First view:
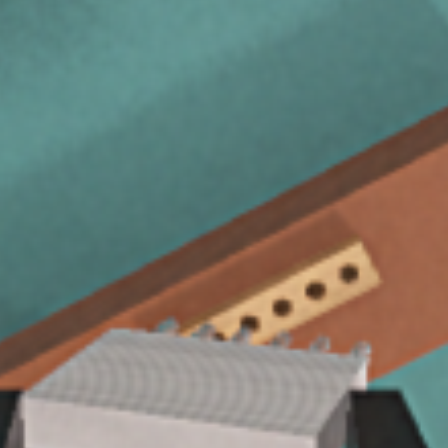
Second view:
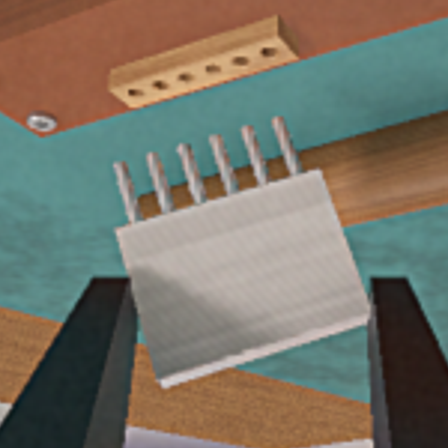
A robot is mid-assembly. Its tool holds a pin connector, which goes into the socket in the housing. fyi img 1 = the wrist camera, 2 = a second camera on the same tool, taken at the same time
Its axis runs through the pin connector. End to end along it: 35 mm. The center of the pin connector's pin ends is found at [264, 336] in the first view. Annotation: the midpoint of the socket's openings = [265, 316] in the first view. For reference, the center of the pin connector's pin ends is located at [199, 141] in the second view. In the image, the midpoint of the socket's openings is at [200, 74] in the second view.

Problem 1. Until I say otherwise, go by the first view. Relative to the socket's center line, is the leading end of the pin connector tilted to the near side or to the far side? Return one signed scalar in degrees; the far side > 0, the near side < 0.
5
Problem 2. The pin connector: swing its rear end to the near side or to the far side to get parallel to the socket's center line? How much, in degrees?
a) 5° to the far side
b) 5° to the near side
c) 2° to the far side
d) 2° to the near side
a
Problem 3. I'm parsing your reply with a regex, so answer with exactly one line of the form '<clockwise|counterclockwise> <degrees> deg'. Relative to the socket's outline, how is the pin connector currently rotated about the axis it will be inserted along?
clockwise 28 deg
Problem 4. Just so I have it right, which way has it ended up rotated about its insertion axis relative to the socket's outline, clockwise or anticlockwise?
Clockwise
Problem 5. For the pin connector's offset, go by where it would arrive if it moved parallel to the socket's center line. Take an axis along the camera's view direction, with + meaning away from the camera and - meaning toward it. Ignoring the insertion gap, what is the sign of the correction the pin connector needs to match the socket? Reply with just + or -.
+
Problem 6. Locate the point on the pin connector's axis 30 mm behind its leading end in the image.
[178, 427]
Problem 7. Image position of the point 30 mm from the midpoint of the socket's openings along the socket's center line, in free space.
[273, 414]
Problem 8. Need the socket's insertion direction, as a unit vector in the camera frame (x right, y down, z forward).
[-0.02, -0.38, 0.93]
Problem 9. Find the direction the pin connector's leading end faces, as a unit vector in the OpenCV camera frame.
[0.31, -0.31, 0.90]
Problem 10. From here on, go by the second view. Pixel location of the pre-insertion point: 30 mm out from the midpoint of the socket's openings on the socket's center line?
[187, 249]
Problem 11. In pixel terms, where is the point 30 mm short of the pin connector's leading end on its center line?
[256, 320]
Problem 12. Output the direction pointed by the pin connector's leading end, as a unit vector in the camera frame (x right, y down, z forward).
[-0.31, -0.89, 0.33]
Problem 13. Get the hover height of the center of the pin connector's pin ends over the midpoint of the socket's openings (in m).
0.0112 m
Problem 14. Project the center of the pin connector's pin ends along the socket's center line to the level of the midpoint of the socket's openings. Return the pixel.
[204, 80]
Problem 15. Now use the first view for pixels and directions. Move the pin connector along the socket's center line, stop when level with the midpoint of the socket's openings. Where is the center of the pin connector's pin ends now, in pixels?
[262, 304]
